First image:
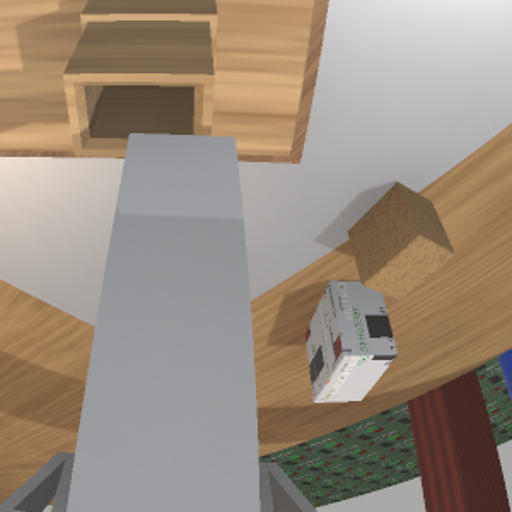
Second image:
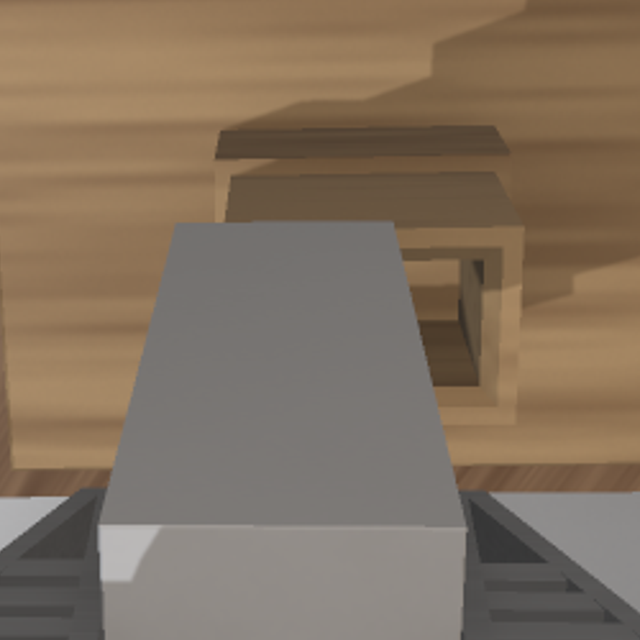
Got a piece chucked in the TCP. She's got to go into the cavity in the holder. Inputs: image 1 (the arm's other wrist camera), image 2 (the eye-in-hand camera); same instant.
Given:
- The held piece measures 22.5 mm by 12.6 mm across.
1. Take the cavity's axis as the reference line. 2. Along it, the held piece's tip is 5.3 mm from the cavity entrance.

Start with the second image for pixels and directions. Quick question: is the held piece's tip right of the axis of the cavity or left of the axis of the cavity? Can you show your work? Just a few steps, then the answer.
Tip at (283, 281), cavity at (371, 329)
Gap along the axis ≈ 5.3 mm
Pushed straight in, it lands at (283, 268)
Its miss has a component of 89.6 px left
Scale that way ≈ 9.25 px/mm
Offset = 89.6 / 9.25 = 9.7 mm
Answer: Left
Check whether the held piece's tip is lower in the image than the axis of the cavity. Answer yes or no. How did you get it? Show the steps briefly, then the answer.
Tip at (283, 281), cavity at (371, 329)
Gap along the axis ≈ 5.3 mm
Pushed straight in, it lands at (283, 268)
Its miss has a component of 59.9 px up in the image
Scale that way ≈ 9.03 px/mm
Offset = 59.9 / 9.03 = 6.6 mm
Answer: No
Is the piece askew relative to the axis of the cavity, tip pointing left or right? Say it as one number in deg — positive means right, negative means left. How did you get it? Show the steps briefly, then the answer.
Tip at (283, 281)
50 mm back along its center line: (282, 435)
If it were straight, that would be at (282, 435)
The difference has a component of 0.0 px left
At about 12.5 px/mm, that's 0.0 / 12.5 = 0.0 mm
Its tail end leans asin(0.0 / 50) = 0° that way
Answer: 0
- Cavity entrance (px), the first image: (139, 117)
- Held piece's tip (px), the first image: (181, 157)
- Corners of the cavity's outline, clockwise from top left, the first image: (82, 89), (195, 90), (193, 144), (89, 142)
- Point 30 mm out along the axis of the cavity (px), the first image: (124, 211)
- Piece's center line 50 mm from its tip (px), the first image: (172, 363)
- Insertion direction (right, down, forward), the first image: [0.07, -0.68, 0.73]
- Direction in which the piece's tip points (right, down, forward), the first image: [0.07, -0.68, 0.73]
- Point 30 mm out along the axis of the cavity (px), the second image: (384, 416)
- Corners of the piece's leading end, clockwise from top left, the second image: (176, 221), (393, 221), (389, 339), (177, 338)
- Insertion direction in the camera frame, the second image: [0.05, -0.39, 0.92]
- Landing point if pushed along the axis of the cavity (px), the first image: (182, 143)
